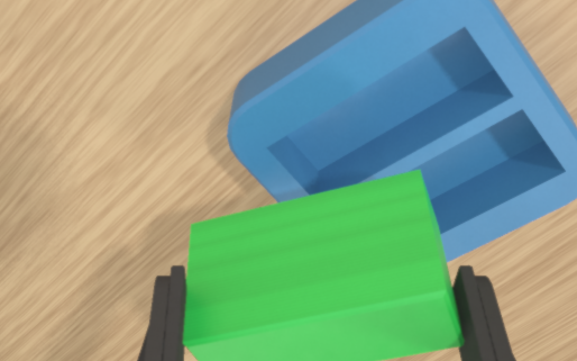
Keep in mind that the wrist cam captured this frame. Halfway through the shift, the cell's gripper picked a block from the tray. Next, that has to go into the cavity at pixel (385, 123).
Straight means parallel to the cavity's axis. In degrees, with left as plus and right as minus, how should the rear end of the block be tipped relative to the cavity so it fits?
+2.3°
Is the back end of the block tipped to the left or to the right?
right
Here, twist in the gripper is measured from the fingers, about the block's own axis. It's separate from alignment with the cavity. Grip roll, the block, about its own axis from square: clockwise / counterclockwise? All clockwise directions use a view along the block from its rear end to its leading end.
Counterclockwise
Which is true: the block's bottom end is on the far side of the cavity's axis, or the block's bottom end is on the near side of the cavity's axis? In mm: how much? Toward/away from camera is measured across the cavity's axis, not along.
Far side, 13.1 mm
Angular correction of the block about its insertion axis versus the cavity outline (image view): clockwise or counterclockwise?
counterclockwise
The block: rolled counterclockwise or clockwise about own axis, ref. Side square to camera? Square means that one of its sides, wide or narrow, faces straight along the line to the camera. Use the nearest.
Counterclockwise
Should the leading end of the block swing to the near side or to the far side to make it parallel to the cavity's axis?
Far side
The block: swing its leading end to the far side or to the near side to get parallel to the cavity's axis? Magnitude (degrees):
Far side, 11.9°
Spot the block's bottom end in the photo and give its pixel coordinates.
(314, 221)
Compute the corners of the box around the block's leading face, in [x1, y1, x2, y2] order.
[196, 169, 432, 266]
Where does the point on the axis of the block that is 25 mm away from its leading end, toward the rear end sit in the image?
(323, 341)
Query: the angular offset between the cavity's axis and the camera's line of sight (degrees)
33.0°
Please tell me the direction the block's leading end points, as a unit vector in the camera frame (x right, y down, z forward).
[0.00, -0.68, 0.73]
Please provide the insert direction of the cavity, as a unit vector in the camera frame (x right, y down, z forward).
[0.07, -0.52, 0.85]
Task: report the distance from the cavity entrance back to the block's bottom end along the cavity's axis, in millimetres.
12.6 mm
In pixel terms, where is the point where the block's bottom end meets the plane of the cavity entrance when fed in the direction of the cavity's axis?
(314, 181)
